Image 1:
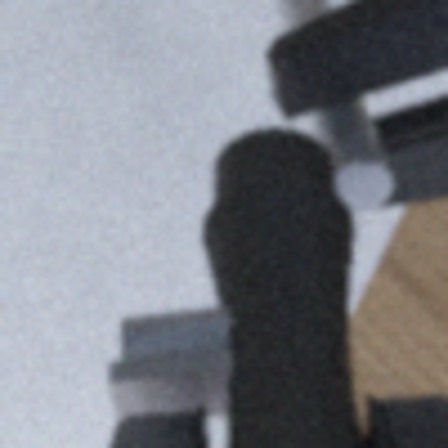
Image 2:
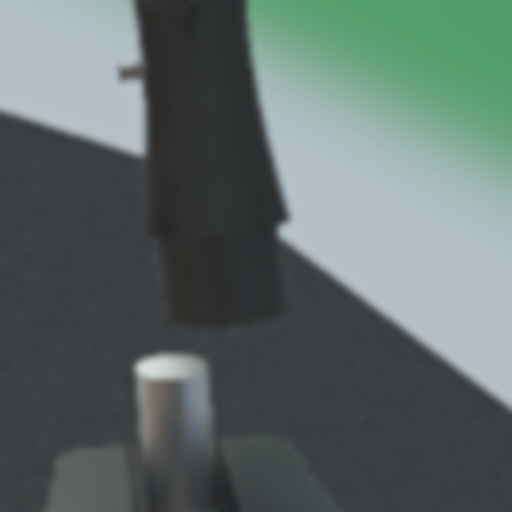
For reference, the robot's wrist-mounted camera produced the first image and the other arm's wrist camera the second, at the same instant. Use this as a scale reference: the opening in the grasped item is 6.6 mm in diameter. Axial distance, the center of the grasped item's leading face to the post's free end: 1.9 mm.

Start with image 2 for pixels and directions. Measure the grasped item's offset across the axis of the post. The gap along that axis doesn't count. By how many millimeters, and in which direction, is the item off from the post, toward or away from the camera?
8.7 mm away from the camera

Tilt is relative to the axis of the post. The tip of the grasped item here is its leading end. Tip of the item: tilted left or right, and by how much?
Right by 3°

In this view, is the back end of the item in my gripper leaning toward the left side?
Yes

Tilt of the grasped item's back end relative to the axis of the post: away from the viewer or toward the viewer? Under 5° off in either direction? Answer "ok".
away

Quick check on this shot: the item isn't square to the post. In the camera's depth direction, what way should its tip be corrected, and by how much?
Away from the camera, 6°
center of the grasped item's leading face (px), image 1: [273, 171]
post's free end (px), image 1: [361, 188]
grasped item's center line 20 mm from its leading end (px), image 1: [285, 325]
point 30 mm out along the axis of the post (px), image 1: [431, 409]
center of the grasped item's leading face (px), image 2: [226, 315]
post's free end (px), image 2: [171, 366]
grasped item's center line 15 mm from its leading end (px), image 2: [207, 158]
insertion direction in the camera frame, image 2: [0.07, 0.99, 0.11]
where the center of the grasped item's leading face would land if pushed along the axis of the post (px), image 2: [227, 335]
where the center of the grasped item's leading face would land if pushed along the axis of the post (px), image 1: [270, 159]

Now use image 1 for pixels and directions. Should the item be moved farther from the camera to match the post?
Yes

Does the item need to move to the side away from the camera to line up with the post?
Yes
